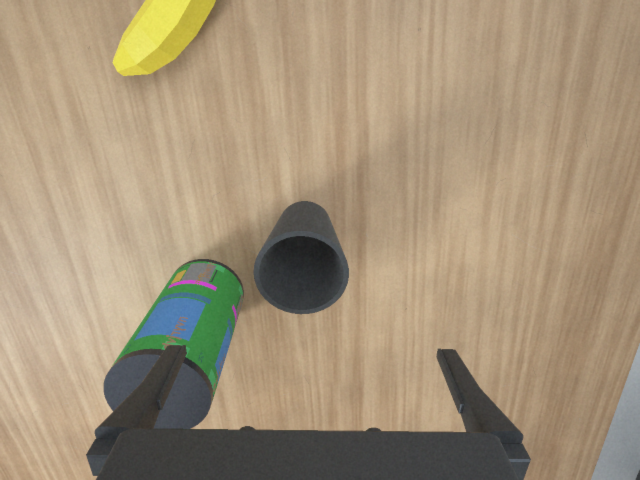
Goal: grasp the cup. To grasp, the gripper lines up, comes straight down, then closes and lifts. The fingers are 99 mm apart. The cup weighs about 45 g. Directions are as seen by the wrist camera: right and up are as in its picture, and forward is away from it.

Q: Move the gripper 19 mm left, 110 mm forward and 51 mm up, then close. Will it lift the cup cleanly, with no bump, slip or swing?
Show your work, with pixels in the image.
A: Open fingertips: [213, 227] and [360, 229]
Their height above the table: 61 mm
Way in: clear.
The fingers overlap it by 22 mm from their tips.
They meet a corner or a slope.
That's too steep for friction to hold.
Answer: No
